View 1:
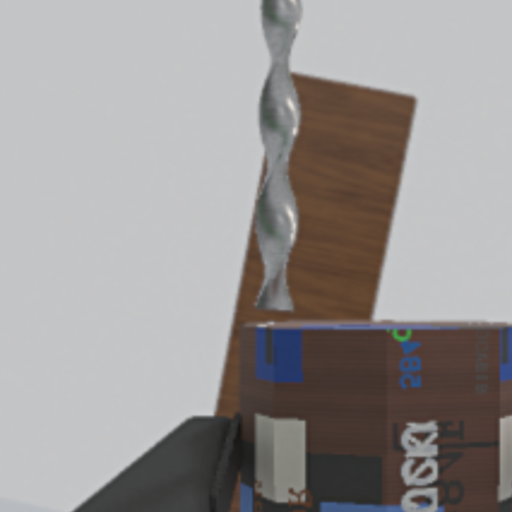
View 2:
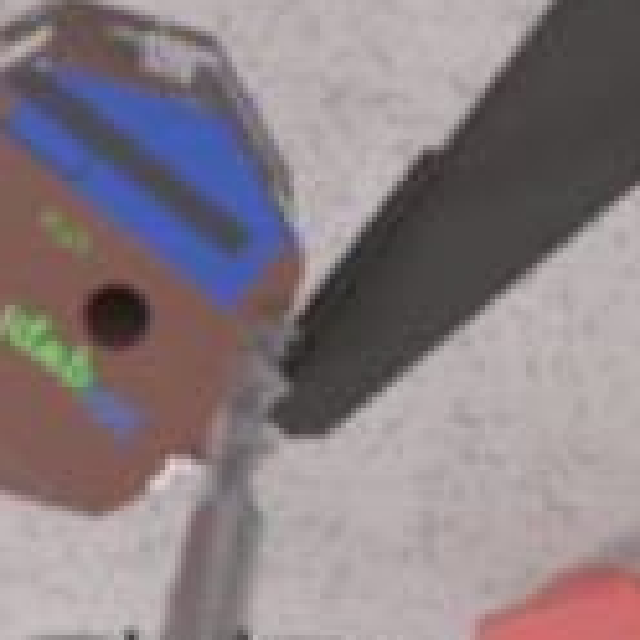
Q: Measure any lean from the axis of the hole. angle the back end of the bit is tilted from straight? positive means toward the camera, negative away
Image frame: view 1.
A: -7°

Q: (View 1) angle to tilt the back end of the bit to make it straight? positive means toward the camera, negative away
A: +7°

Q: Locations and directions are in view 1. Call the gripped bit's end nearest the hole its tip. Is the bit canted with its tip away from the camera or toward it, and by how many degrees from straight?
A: Tip toward the camera, 7°

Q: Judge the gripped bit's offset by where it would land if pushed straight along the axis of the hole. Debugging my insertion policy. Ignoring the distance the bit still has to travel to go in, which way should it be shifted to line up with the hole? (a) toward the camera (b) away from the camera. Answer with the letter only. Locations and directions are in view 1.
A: b

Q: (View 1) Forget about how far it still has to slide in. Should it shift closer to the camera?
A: No

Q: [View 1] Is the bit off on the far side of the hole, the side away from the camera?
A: No

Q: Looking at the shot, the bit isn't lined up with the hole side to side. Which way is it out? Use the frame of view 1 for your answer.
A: Left

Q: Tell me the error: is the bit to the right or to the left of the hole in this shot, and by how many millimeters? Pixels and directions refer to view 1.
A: To the left, 9.4 millimeters
